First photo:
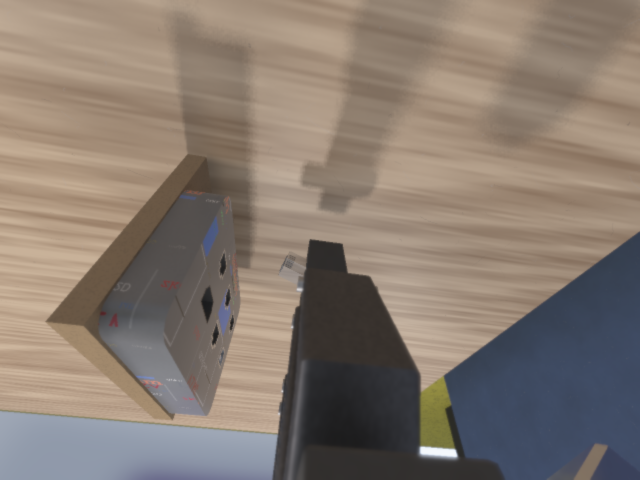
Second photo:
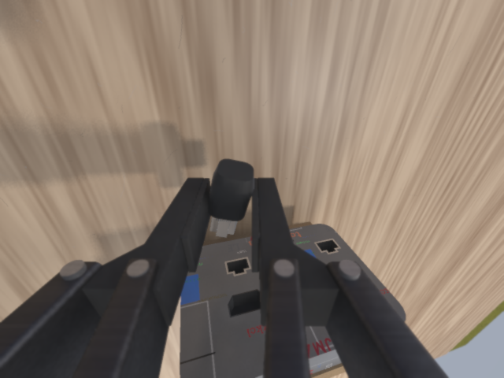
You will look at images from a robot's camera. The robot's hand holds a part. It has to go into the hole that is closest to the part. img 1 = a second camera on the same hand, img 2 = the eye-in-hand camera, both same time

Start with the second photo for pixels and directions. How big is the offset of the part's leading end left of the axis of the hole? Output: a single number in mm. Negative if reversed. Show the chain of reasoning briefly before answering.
Tip at (222, 227), hole at (237, 265)
Gap along the axis ≈ 29.7 mm
Pushed straight in, it lands at (226, 267)
Its miss has a component of 11.7 px left
Scale that way ≈ 1.77 px/mm
Offset = 11.7 / 1.77 = 6.6 mm
Final answer: 6.6
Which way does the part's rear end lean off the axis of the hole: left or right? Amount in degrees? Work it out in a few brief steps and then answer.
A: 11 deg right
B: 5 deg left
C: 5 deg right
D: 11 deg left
Tip at (222, 227)
30 mm back along its center line: (232, 184)
If it were straight, that would be at (217, 173)
The difference has a component of 14.4 px right
At about 2.46 px/mm, that's 14.4 / 2.46 = 5.9 mm
Its rear end leans asin(5.9 / 30) = 11° that way, so its tip points left
Final answer: A
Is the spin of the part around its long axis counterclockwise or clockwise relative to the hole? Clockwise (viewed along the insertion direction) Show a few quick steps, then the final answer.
Across its tip, its midline runs from (210, 225) to (234, 229)
Matched to the hole, that would run from (210, 228) to (233, 226)
So it's rolled about 15° clockwise
Final answer: clockwise
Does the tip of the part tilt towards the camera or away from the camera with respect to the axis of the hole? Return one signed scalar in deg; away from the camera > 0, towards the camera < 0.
15
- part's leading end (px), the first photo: (284, 263)
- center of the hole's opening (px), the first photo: (223, 264)
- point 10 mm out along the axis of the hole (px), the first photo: (243, 267)
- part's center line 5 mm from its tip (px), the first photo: (293, 267)
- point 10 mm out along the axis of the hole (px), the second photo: (237, 253)
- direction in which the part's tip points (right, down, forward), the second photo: [-0.23, 0.69, 0.68]
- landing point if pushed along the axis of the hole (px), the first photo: (222, 255)
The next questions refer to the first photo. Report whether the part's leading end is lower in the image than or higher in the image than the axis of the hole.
higher
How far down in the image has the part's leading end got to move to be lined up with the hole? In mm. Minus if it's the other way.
4.4
